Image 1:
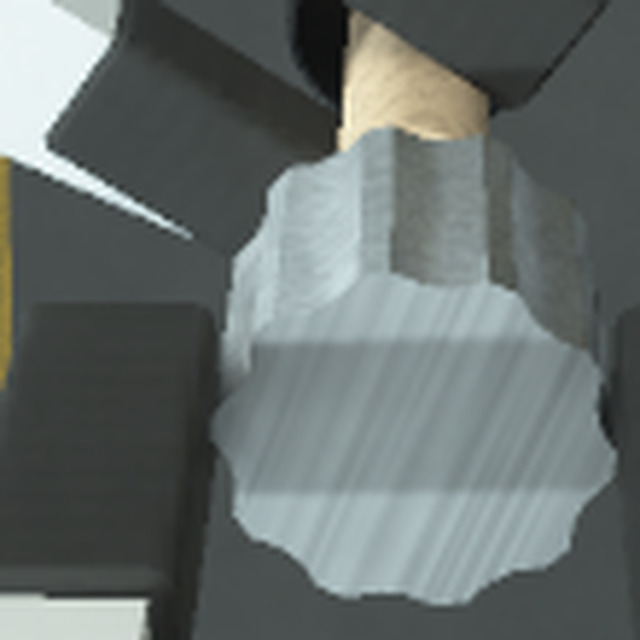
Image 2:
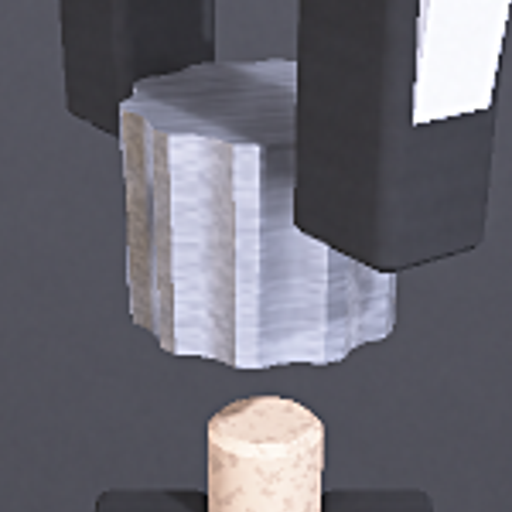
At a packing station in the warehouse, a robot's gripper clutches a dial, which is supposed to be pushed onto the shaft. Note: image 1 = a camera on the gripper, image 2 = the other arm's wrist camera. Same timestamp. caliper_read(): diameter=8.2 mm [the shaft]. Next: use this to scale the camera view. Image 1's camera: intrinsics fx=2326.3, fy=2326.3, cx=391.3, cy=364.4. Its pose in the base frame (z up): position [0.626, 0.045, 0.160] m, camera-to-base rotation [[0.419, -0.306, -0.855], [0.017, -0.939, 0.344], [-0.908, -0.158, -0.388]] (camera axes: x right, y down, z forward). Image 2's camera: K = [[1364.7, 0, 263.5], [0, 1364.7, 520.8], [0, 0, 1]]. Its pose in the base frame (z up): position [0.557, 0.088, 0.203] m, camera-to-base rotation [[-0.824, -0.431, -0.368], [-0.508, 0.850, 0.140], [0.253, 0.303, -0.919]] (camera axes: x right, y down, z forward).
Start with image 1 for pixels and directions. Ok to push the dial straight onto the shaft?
Yes. It's lined up and straight, so slide it straight on.
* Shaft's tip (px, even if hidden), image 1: [414, 207]
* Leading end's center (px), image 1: [415, 287]
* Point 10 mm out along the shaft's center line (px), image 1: [413, 304]
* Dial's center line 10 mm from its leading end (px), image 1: [414, 398]
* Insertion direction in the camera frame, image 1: [0.01, -0.53, 0.85]
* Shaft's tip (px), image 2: [265, 420]
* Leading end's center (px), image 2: [264, 307]
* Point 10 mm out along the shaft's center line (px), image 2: [266, 288]
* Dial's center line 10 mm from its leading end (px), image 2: [265, 161]
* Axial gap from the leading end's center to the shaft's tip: 9 mm
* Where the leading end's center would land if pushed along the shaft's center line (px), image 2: [263, 419]
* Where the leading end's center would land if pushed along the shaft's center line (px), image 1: [416, 205]
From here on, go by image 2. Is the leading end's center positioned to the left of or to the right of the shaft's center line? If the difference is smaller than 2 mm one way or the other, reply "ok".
ok
